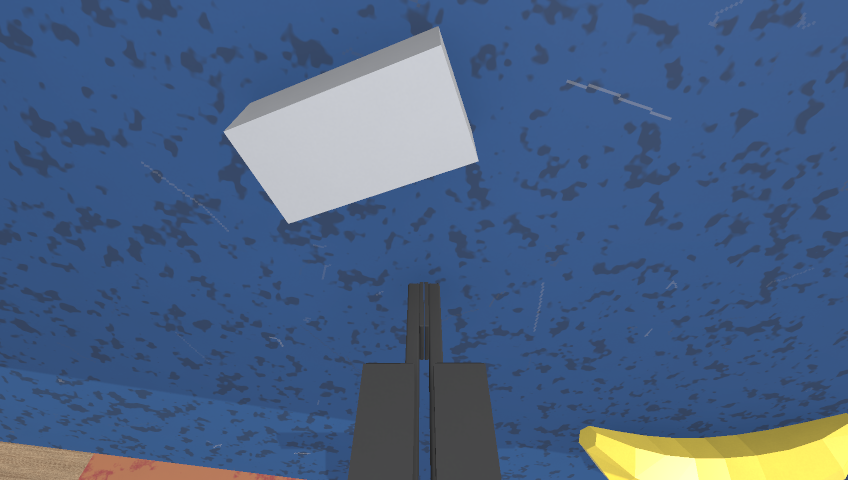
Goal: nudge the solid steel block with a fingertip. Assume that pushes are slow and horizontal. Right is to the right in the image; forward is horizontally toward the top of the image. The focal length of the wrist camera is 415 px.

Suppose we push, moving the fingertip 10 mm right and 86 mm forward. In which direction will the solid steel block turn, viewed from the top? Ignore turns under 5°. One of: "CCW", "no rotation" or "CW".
CCW
